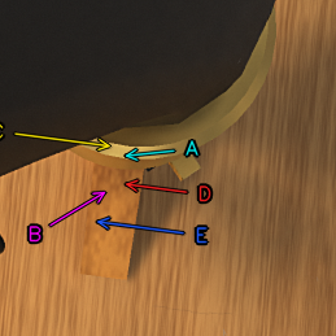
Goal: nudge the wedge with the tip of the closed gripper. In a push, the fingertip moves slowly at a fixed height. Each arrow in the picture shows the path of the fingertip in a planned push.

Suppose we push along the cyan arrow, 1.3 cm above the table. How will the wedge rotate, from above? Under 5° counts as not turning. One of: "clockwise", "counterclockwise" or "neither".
counterclockwise

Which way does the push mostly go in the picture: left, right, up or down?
left

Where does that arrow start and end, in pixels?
From (174, 150) to (126, 155)
